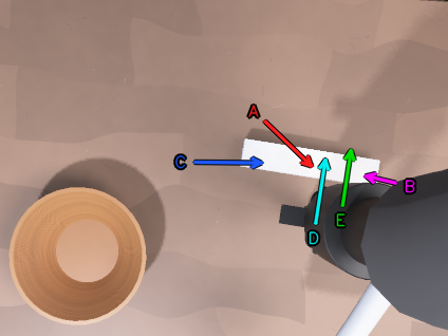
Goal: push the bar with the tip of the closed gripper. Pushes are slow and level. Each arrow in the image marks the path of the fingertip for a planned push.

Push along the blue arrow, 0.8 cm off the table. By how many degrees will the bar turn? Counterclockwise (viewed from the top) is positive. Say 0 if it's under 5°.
0
